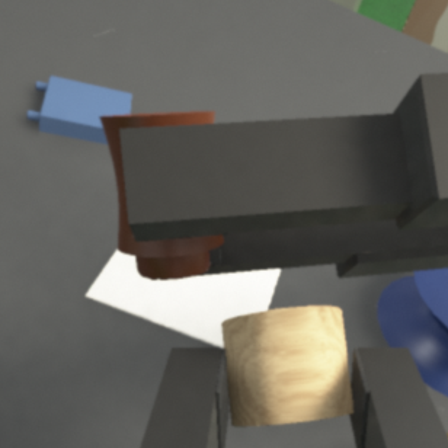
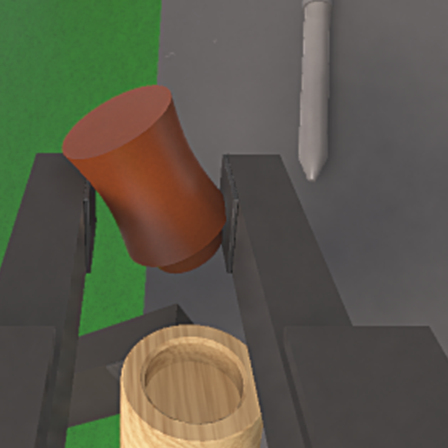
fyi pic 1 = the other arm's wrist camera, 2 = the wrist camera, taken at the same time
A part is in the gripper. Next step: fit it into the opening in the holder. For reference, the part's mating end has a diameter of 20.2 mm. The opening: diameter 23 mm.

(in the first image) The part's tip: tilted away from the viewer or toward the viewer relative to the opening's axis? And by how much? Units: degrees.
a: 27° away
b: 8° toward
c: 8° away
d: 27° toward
a
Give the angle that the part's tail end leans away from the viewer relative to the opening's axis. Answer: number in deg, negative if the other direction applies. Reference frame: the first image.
-27
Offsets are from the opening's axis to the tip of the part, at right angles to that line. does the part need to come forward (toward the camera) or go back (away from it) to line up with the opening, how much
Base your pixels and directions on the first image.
back, 1.9 mm
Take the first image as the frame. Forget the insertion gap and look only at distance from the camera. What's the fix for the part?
Move it away from the camera.
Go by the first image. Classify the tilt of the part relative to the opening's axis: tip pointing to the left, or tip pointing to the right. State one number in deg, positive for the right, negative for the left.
-2
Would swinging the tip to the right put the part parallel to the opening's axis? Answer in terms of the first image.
Yes
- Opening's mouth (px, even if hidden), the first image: (280, 316)
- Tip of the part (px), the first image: (174, 270)
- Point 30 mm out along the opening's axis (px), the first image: (269, 212)
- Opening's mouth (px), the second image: (194, 377)
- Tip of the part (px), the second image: (189, 246)
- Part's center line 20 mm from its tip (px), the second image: (155, 188)
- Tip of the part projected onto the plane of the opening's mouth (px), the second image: (186, 292)
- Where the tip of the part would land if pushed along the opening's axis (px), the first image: (179, 326)
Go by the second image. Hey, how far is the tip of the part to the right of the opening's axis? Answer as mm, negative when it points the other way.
-3.2
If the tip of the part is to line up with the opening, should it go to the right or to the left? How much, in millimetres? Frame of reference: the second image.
Right, 3.2 mm
